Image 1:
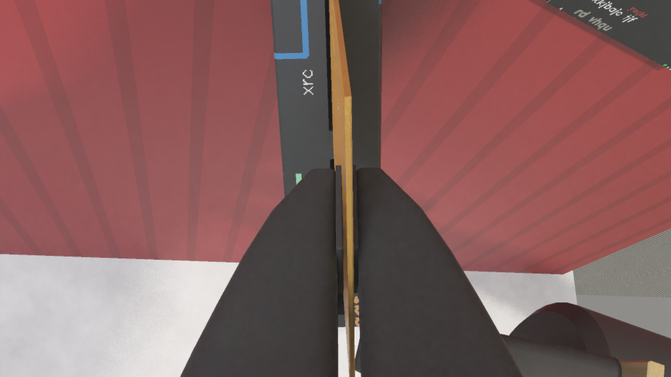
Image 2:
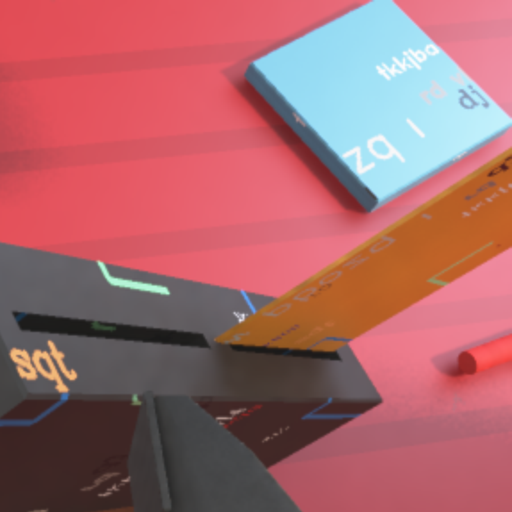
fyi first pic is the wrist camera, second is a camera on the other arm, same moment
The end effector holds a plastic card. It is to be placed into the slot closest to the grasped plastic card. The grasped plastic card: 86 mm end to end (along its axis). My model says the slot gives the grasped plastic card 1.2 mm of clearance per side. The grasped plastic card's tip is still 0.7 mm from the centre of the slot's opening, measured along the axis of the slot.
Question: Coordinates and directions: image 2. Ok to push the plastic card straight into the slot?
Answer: Not yet. Shift the plastic card 1.8 mm toward the bottom of the picture and 6.5 mm further from the camera. Then push it straight in.
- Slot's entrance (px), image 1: [331, 29]
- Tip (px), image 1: [332, 56]
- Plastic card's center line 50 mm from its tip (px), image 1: [340, 149]
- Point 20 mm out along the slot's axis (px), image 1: [331, 56]
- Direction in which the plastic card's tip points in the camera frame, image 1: [-0.04, -0.52, 0.85]
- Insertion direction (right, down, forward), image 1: [0.00, -0.51, 0.86]
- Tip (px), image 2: [279, 346]
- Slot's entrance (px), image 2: [289, 349]
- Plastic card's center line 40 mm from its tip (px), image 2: [470, 229]
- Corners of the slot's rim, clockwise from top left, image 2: [224, 336], [335, 349], [342, 361], [232, 350]
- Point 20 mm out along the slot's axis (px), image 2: [375, 293]
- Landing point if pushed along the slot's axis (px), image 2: [276, 348]
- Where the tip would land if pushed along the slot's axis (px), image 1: [332, 55]
